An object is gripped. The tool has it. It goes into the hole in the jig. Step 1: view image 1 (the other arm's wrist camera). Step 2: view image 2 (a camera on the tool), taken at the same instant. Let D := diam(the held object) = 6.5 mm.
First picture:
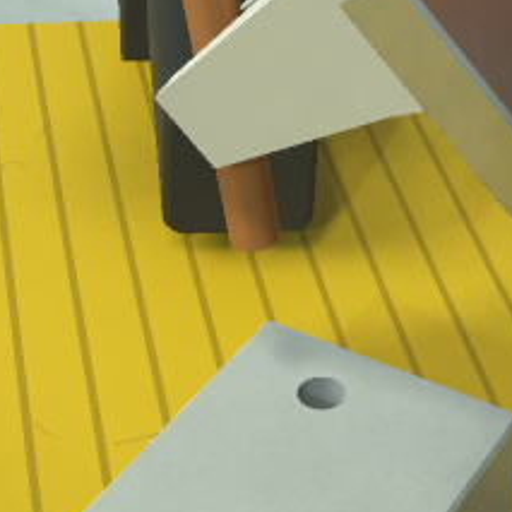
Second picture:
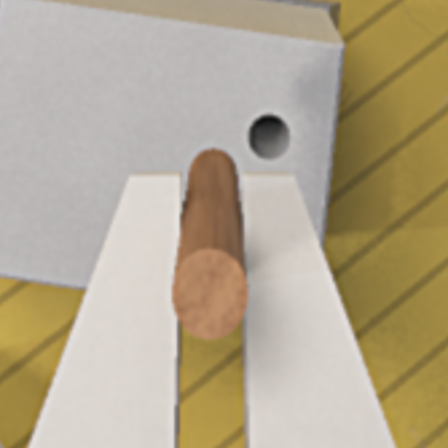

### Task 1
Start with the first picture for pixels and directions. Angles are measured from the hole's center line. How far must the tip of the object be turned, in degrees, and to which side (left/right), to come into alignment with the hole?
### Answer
8.6 degrees, left
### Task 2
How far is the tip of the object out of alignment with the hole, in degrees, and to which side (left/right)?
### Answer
8.6 degrees, right
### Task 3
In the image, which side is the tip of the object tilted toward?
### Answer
Right
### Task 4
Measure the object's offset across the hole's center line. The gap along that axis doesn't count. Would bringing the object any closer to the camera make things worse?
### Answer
Yes
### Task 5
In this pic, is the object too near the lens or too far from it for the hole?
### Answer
Too near
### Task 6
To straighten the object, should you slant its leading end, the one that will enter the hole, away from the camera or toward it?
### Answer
away
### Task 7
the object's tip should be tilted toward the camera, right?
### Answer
no
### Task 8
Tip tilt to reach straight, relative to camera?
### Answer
3.1° away from the camera.
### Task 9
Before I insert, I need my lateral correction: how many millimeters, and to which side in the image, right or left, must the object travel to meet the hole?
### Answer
8.9 mm, right
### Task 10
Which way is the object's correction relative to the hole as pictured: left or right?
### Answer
Right
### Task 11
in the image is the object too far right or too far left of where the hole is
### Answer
too far left
